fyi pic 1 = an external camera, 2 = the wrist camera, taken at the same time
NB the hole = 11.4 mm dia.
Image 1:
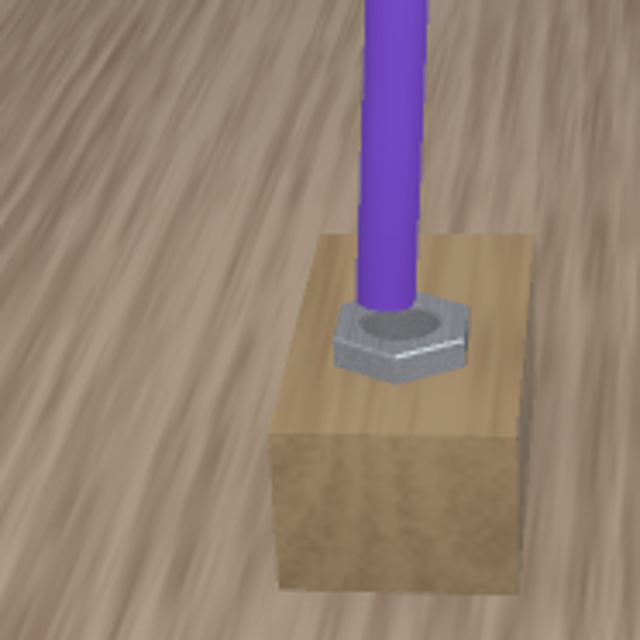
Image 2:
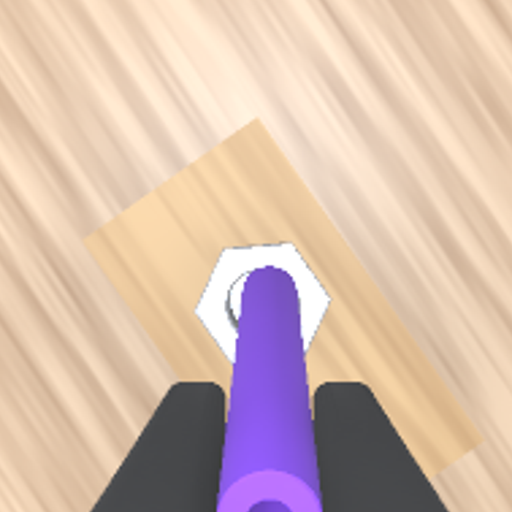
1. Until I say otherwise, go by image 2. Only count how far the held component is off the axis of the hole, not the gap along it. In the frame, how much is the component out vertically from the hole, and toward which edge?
2.2 mm, toward the top edge
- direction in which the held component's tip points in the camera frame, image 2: [0.00, -0.14, 0.99]
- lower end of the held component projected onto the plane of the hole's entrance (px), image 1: (386,324)
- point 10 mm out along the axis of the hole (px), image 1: (399,261)
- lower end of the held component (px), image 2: (269,293)
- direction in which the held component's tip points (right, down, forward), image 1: [-0.02, 0.90, 0.43]
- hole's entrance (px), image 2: (262,305)
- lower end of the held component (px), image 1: (385,300)
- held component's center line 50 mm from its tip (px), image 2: (269,347)
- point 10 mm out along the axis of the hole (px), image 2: (262,308)
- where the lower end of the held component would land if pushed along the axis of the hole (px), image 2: (269,292)
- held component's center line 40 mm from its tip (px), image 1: (395,42)
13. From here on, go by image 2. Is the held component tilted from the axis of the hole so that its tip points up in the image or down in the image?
up
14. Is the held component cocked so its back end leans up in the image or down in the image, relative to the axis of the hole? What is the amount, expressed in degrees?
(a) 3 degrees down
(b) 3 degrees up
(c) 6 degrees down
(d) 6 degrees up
c
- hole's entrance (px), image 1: (401,321)
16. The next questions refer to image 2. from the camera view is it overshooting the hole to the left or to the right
to the right
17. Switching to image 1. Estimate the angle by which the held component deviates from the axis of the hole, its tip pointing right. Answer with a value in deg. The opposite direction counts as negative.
-4
